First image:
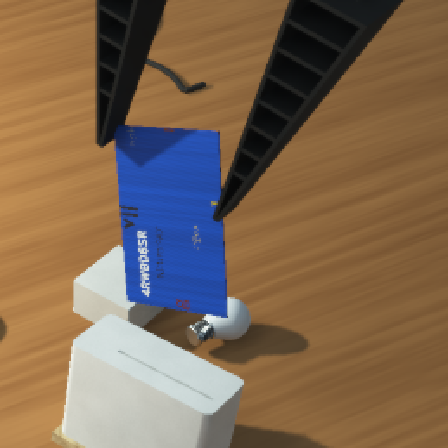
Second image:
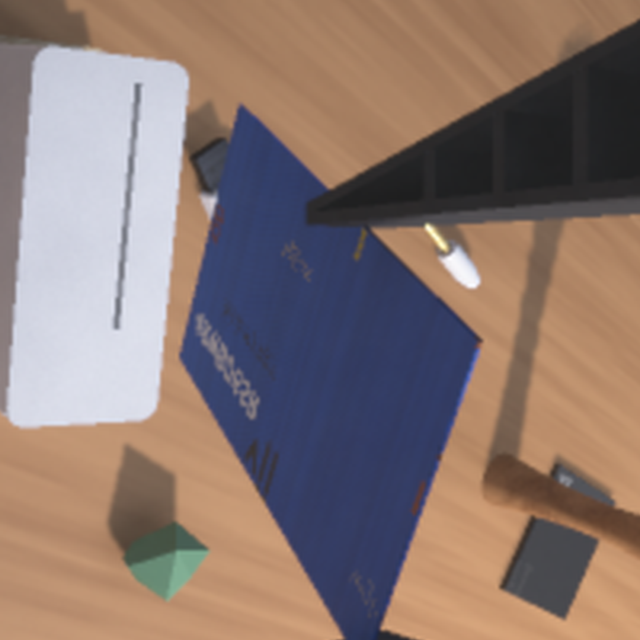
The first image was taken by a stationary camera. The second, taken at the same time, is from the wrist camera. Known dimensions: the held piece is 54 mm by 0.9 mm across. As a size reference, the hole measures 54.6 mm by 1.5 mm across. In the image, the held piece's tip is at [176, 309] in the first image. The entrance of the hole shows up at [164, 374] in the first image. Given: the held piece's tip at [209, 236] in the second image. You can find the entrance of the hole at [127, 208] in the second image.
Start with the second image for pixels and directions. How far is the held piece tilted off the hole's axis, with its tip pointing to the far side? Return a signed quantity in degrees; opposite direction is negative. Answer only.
+1
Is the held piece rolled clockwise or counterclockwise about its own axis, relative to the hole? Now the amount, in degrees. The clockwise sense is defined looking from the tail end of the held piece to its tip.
0 degrees
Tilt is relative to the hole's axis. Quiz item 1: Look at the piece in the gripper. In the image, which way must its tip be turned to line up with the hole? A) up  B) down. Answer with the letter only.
B
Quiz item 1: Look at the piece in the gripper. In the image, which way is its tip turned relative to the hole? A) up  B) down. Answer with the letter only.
A
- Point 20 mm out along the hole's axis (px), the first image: [170, 341]
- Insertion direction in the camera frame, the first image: [-0.07, 0.81, 0.58]
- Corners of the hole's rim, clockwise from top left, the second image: [134, 86], [141, 87], [119, 325], [113, 326]
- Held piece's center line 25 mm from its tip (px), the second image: [255, 298]
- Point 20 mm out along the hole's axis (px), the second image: [166, 221]
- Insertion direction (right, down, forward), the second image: [-0.54, -0.19, 0.82]
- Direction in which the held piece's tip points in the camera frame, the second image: [-0.40, -0.47, 0.79]
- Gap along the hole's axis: 39.0 mm
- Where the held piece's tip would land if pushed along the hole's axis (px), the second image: [127, 208]
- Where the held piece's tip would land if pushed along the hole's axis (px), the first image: [164, 374]
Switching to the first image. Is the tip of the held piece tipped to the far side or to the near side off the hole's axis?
Near side
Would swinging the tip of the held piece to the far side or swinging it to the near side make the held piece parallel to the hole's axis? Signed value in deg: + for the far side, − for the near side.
+13
